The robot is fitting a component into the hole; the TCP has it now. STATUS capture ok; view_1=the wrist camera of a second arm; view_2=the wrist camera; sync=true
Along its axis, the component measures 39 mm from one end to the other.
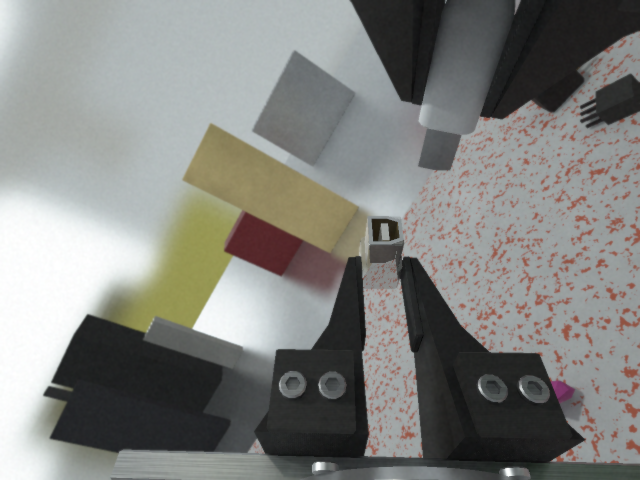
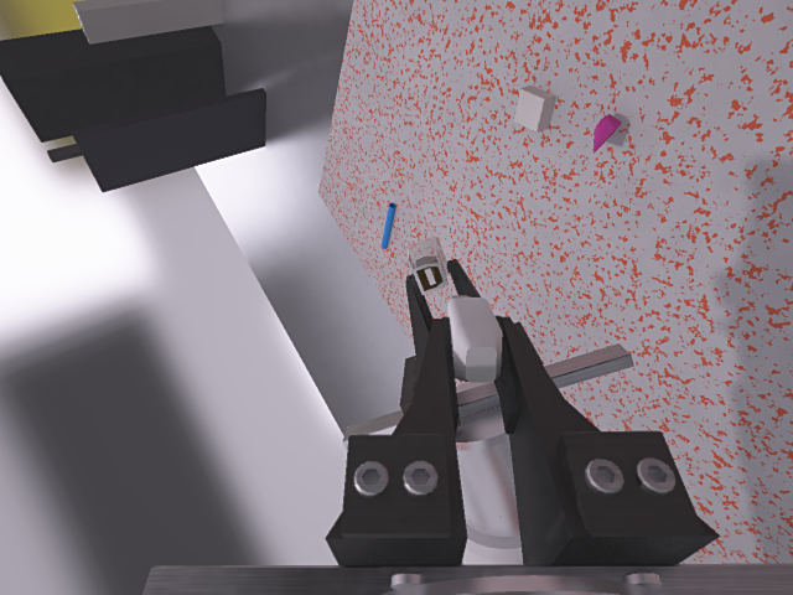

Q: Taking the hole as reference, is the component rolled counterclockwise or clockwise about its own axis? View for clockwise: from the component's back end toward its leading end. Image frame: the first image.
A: Clockwise
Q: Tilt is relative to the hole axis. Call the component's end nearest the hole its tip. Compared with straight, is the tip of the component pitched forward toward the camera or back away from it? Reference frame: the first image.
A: The tip is pitched forward toward the camera.
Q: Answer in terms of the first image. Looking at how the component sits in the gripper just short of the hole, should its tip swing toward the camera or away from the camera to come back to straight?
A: Its tip should swing 6° away from the camera.
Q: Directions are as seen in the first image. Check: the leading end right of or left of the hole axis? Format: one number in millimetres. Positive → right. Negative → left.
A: 8.8
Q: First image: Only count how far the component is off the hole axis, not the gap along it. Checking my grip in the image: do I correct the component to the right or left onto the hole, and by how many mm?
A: Left, 8.8 mm
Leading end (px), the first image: x=436, y=160
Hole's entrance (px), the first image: x=385, y=229
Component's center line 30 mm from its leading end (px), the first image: x=475, y=22
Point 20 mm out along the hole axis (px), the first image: x=393, y=183
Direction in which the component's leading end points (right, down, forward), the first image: [0.01, 0.66, 0.75]
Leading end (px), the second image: x=463, y=307
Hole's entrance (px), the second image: x=430, y=277
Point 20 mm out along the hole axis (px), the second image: x=433, y=300
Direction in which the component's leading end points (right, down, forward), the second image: [0.03, -0.31, 0.95]
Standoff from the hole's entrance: 29.3 mm
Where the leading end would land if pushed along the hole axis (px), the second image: x=454, y=273
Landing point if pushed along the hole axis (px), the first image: x=414, y=234
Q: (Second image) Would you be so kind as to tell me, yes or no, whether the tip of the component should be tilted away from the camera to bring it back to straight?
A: No
